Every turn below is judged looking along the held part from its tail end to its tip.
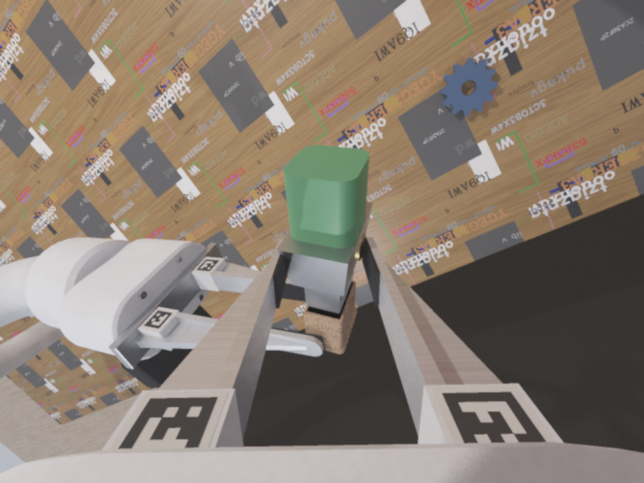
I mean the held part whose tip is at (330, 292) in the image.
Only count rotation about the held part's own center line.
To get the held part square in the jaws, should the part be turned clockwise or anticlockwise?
anticlockwise
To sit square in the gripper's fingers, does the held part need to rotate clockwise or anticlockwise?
anticlockwise
